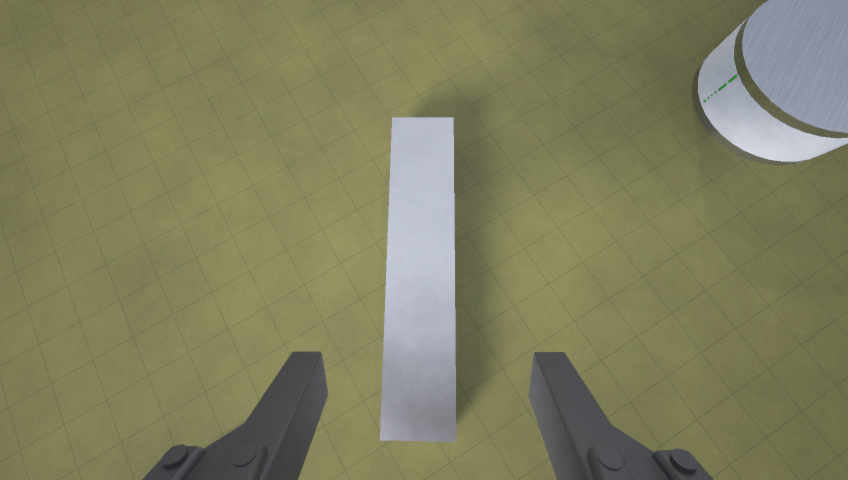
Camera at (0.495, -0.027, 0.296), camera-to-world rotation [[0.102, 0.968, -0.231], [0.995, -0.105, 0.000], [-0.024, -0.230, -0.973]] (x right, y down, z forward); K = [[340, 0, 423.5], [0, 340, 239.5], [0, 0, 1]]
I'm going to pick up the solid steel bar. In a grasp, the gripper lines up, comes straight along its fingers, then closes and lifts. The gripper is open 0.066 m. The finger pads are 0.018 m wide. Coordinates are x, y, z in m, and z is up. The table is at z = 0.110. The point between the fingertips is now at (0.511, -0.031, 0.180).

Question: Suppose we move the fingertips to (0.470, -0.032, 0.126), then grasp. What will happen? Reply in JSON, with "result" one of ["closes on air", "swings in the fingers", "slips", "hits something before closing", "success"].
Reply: {"result": "success"}
